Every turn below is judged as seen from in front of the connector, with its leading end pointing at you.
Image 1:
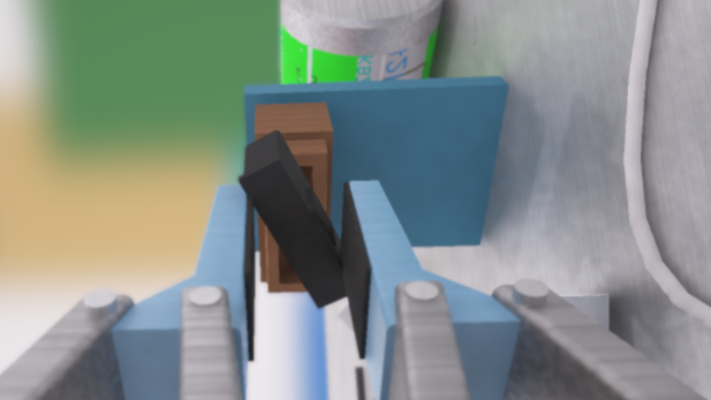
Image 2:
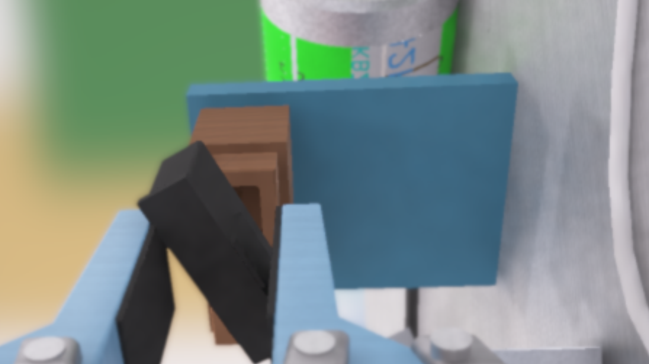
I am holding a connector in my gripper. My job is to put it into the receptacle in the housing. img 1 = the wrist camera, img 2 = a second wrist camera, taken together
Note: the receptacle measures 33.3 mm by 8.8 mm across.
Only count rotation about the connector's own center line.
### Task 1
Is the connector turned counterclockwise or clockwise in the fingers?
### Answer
Clockwise
